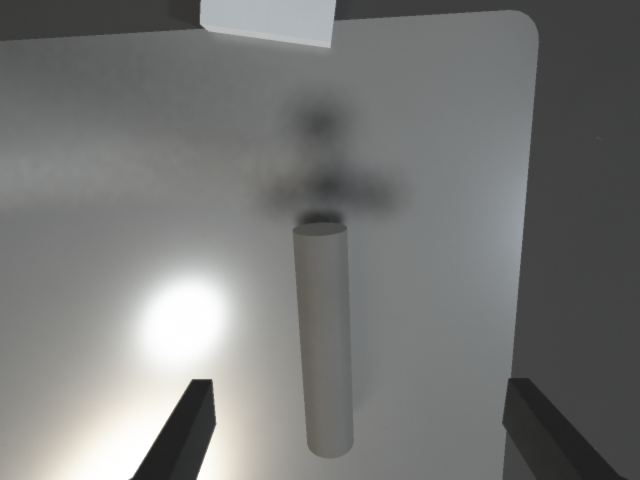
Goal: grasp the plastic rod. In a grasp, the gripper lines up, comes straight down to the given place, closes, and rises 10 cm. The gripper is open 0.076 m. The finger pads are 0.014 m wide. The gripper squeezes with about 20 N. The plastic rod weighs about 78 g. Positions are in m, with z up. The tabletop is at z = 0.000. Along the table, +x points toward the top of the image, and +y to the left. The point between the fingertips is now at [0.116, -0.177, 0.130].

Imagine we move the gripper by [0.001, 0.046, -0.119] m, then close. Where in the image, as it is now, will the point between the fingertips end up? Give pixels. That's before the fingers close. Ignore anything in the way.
[255, 256]

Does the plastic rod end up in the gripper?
No.

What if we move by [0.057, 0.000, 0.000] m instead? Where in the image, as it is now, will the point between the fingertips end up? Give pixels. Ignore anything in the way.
[366, 184]

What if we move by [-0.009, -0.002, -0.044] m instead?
[352, 344]
